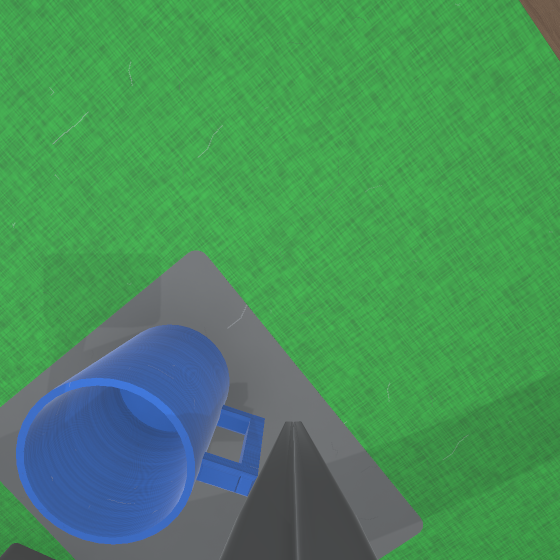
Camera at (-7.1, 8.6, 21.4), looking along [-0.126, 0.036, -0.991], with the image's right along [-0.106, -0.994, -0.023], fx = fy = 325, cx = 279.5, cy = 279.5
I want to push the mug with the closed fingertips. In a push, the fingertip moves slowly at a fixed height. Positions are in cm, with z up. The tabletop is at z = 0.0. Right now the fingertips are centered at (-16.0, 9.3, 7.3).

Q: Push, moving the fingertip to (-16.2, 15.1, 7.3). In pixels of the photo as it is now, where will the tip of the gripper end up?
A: (171, 445)

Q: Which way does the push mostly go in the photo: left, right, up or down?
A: left

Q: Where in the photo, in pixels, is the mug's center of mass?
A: (161, 409)

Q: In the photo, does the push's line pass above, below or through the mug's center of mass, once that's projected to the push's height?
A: Through it

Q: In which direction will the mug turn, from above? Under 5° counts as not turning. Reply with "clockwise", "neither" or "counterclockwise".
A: neither

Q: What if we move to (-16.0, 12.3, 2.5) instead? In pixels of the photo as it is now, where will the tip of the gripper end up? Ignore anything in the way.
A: (242, 388)

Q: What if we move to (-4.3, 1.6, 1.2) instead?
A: (399, 178)

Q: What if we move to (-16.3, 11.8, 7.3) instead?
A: (239, 441)

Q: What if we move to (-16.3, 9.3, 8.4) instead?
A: (294, 453)

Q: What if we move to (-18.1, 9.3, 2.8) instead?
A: (295, 419)

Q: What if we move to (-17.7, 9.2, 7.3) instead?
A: (299, 463)

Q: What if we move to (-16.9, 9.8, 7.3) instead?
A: (284, 448)

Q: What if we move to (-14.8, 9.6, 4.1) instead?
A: (283, 376)
